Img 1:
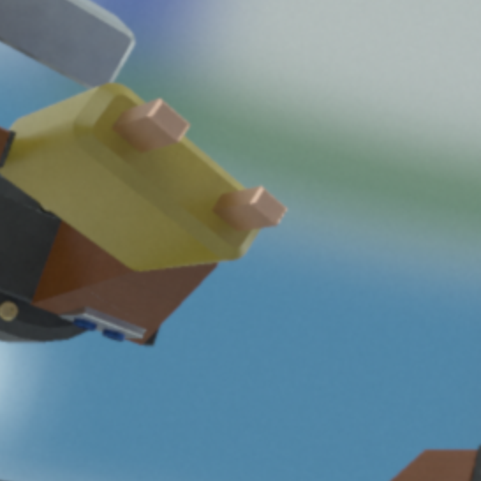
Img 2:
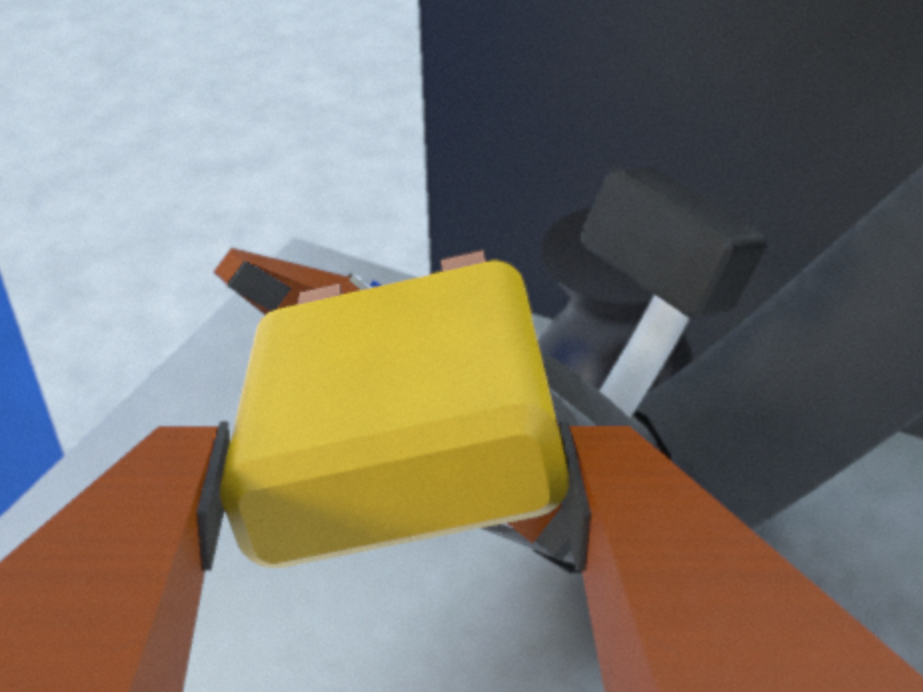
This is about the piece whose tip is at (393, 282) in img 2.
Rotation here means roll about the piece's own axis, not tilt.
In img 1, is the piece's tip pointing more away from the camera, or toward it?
toward
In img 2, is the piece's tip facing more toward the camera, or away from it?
away
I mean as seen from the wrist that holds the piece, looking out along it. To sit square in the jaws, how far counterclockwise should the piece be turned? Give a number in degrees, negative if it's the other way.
-13.9
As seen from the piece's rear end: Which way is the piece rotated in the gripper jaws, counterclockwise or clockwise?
counterclockwise
